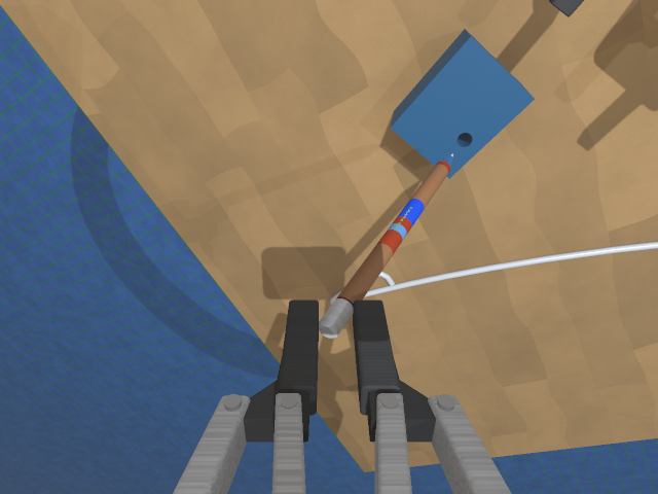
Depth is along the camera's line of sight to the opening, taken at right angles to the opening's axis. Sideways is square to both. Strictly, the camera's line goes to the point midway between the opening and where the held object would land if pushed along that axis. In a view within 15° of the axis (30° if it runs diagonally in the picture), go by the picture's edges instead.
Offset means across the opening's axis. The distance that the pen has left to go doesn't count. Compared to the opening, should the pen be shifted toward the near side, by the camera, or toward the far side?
Toward the far side, 3.2 mm.
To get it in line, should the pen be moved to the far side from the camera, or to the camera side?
To the far side from the camera, 3.2 mm.
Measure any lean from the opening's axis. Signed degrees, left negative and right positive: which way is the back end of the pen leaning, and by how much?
-21.5°
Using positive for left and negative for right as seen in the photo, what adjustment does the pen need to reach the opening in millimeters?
-8.2 mm
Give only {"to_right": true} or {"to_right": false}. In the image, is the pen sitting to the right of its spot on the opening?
{"to_right": false}
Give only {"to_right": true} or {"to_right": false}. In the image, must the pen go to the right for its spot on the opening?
{"to_right": true}
